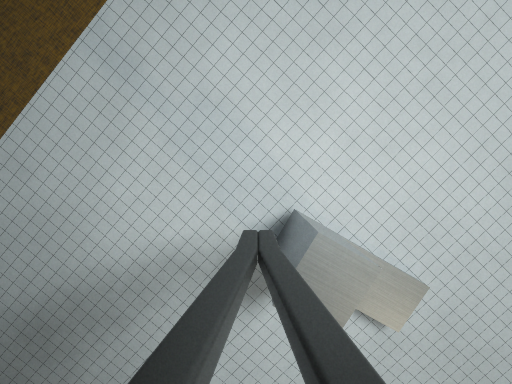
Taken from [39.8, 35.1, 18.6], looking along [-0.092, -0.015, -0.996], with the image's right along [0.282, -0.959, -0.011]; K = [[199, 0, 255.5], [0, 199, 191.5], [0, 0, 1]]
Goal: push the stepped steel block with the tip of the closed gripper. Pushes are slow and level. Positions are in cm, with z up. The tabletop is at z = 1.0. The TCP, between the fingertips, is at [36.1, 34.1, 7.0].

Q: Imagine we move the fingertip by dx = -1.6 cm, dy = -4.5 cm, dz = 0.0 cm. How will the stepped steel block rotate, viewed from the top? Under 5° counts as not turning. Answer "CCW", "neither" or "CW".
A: neither
